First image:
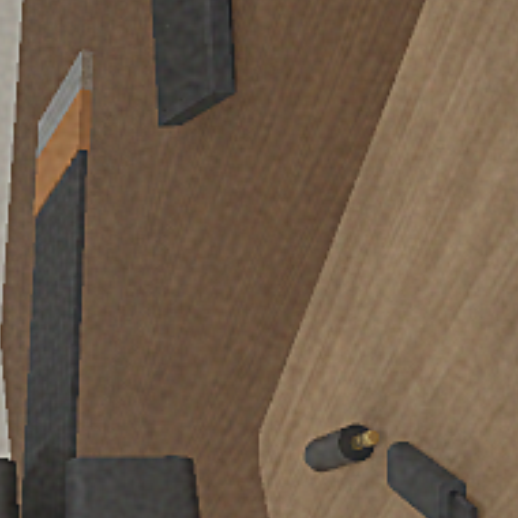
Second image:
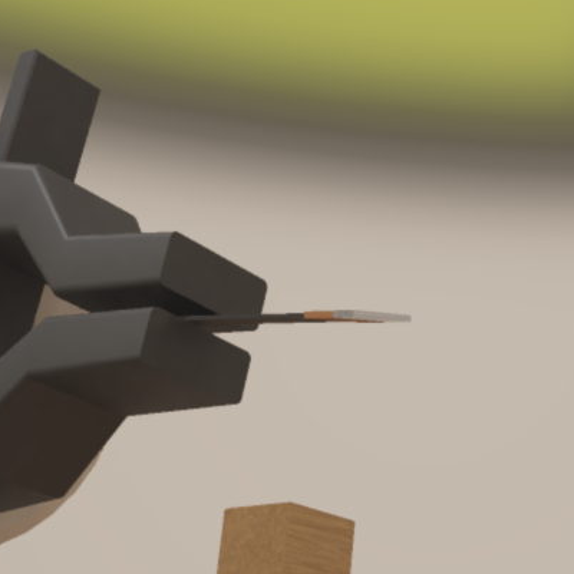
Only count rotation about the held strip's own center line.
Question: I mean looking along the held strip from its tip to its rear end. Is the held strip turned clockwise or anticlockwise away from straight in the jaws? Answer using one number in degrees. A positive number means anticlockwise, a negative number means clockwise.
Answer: 17.3

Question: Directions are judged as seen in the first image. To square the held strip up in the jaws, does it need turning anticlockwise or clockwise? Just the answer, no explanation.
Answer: anticlockwise

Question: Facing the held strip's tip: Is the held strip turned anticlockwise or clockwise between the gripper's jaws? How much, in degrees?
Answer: 17.3° anticlockwise

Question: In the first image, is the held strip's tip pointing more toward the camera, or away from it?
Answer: away
